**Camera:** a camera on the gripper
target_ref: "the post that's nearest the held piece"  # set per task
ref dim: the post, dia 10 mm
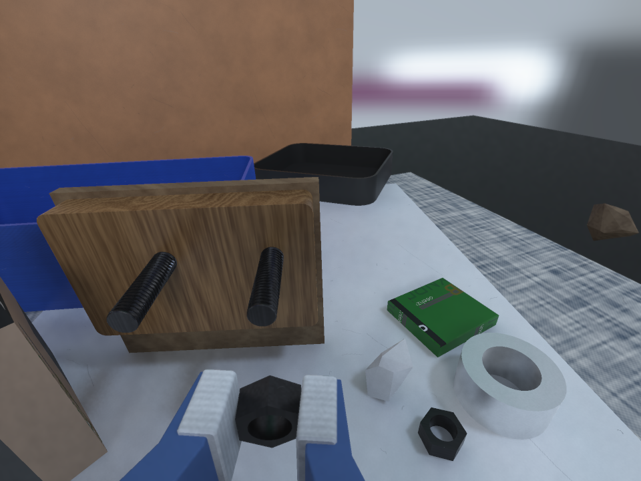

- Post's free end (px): (261, 316)
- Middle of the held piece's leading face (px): (271, 396)
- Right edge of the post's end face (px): (276, 317)
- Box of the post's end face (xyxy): [246, 305, 276, 327]
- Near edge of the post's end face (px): (262, 305)
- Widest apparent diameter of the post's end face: 30 px
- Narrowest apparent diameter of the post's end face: 22 px
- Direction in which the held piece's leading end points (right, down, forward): [-0.08, -0.51, 0.86]
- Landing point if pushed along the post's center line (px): (278, 331)
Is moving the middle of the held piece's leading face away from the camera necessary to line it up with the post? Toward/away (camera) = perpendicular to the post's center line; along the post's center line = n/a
No
